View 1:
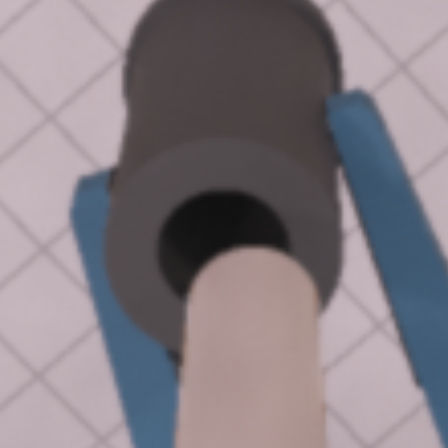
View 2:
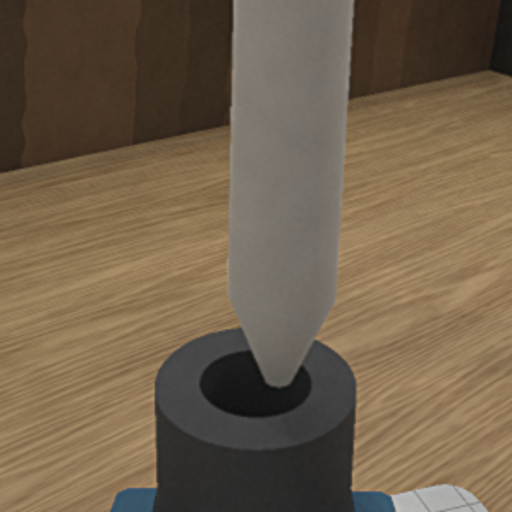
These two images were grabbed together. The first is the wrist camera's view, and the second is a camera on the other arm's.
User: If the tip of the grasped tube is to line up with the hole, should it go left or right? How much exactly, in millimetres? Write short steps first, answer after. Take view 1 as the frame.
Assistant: Tip at x=254, y=266, hole at x=223, y=251
Gap along the axis ≈ 1.7 mm
Pushed straight in, it lands at x=254, y=259
Its miss has a component of 31.1 px right
Scale that way ≈ 10.21 px/mm
Offset = 31.1 / 10.21 = 3.0 mm
=> 3.0 mm left
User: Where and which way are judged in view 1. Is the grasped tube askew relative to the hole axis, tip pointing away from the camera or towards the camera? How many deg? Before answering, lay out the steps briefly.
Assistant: If it were straight, the grasped tube would be seen about 24° from end-on
It's seen about 21° from end-on
Its back end leans 24 - 21 = 3° towards the camera, so its tip points away from the camera
=> 3° away
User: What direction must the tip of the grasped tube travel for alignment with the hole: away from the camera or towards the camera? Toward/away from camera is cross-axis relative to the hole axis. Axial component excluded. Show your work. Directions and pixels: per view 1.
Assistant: View 1: tip at x=254, y=266, hole at x=223, y=251
View 2: tip at x=278, y=379, hole at x=255, y=382
Let g be the gap along the axis, d the offset away from view 1's camera, and s the offset to the right in view 1
s ≈ 3.0 mm
In view 1 it looks 1.3 mm out along the axis: 0.4 g + 0.92 d - 0.02 s = 1.3
In view 2 it looks 0.4 mm out along the axis: 0.82 g - 0.54 d - 0.21 s = 0.4
Solving: g = 1.7 mm, d = 0.7 mm
=> towards
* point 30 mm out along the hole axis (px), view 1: x=216, y=394
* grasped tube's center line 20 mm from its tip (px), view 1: x=252, y=349
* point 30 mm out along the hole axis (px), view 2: x=259, y=142
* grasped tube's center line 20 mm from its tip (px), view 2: x=284, y=217
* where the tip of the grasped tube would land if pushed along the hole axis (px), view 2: x=277, y=391
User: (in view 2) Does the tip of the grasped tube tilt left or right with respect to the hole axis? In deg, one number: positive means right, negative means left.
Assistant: -1
